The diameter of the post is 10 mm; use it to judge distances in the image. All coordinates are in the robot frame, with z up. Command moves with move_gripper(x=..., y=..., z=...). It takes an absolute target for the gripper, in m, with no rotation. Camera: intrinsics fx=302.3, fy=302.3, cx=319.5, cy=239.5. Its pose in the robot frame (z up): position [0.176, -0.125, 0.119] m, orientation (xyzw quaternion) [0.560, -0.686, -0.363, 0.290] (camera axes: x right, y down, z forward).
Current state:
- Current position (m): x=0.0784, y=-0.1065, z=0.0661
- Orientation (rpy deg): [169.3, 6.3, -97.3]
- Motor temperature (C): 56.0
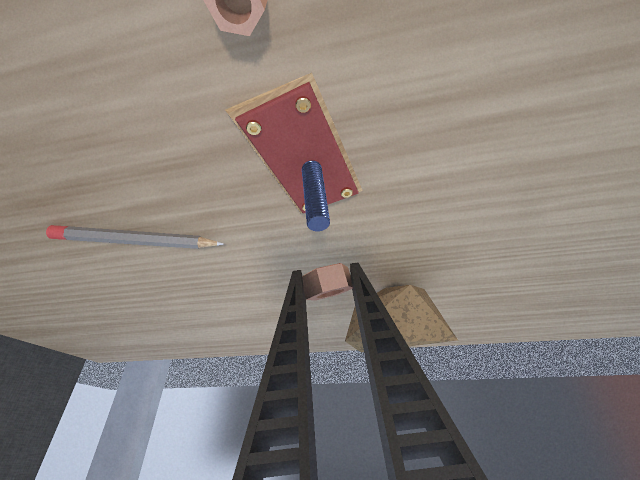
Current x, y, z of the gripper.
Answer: x=0.0784, y=-0.1065, z=0.0661

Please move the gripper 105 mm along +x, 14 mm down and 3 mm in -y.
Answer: move_gripper(x=0.1834, y=-0.1095, z=0.0521)
